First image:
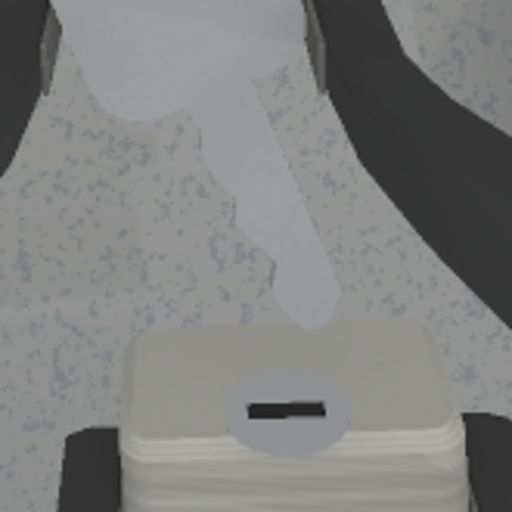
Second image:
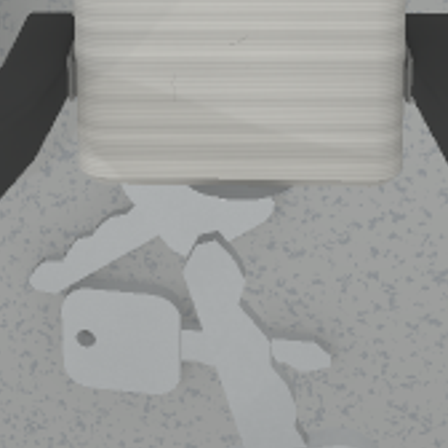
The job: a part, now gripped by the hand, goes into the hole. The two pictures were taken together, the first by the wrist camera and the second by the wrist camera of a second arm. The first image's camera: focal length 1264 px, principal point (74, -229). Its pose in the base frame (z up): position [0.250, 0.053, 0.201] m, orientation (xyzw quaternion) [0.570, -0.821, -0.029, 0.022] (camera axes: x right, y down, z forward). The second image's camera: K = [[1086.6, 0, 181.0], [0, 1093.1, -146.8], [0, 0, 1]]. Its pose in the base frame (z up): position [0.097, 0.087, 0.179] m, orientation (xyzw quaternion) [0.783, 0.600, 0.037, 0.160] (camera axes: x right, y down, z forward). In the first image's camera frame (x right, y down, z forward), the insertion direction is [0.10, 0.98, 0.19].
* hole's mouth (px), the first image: (286, 410)
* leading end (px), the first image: (315, 322)
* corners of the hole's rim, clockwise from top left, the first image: (246, 404), (323, 401), (326, 416), (248, 420)
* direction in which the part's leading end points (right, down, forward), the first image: [0.39, 0.91, 0.15]
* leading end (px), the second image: (207, 237)
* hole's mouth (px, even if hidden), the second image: (239, 170)
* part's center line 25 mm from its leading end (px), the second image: (268, 415)
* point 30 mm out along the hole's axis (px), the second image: (240, 399)
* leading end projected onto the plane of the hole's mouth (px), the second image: (206, 163)
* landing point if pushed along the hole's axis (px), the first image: (321, 398)
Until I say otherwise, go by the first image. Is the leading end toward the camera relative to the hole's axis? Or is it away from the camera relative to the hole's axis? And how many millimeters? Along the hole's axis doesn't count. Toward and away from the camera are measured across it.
away, 1.9 mm
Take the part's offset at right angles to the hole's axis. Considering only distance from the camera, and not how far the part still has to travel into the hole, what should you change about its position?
Move it closer to the camera
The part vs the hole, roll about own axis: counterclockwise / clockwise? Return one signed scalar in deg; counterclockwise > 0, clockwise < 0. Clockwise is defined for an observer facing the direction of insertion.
4.9
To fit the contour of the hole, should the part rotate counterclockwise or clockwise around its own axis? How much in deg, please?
clockwise, 4.9 degrees
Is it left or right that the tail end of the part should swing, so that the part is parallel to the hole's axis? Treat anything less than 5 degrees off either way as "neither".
right
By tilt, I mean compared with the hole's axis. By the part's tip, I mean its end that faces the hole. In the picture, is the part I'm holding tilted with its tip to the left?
No
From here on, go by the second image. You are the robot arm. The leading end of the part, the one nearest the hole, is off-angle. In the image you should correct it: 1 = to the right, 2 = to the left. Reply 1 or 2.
1
